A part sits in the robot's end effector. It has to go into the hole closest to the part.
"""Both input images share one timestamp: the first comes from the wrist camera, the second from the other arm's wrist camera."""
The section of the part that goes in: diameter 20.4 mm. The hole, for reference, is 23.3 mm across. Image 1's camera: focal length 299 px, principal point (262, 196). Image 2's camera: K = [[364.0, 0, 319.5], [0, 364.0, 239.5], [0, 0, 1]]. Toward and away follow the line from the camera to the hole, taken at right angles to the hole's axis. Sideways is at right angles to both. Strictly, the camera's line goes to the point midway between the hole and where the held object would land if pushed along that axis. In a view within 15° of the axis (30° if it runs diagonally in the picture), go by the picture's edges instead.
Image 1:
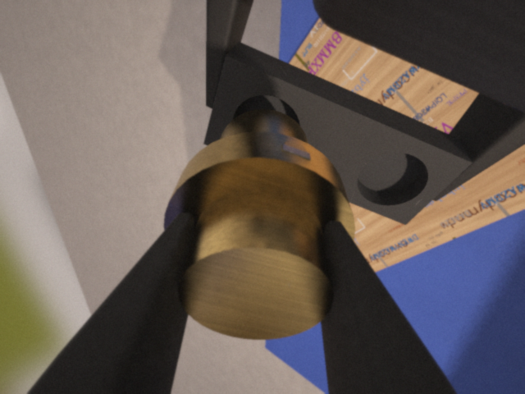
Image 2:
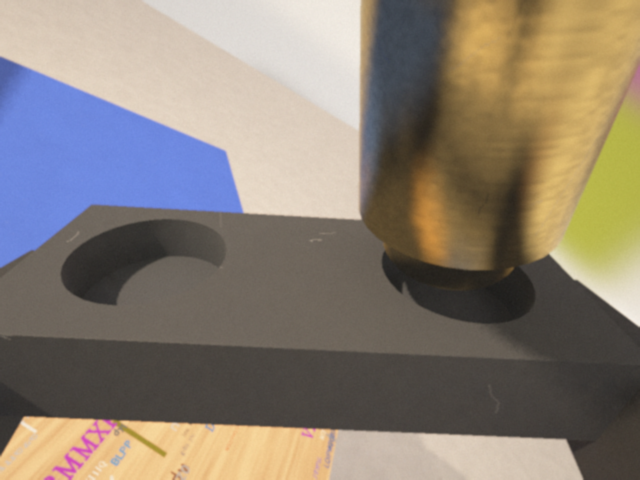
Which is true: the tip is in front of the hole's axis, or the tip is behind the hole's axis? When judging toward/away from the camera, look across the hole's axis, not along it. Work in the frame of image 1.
behind

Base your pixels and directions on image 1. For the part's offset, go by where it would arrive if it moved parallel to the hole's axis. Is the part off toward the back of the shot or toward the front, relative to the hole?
Toward the back

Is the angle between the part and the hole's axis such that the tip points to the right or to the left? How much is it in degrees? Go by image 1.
7° left

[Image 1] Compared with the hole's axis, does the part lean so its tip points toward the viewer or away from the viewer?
away

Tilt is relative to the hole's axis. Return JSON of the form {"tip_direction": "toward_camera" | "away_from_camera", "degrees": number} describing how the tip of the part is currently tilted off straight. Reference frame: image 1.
{"tip_direction": "away_from_camera", "degrees": 6}
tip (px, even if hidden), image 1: (264, 141)
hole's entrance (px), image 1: (265, 128)
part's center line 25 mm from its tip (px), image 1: (262, 183)
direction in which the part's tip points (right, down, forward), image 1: [0.03, -0.61, 0.79]
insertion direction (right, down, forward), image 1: [0.18, -0.65, 0.74]
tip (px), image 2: (446, 247)
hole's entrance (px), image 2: (454, 271)
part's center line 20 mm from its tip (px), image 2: (470, 127)
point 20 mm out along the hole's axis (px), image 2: (493, 146)
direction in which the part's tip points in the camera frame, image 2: [0.06, 0.79, 0.61]
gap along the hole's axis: 2.3 mm
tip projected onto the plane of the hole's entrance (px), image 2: (442, 259)
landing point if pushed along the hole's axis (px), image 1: (265, 137)
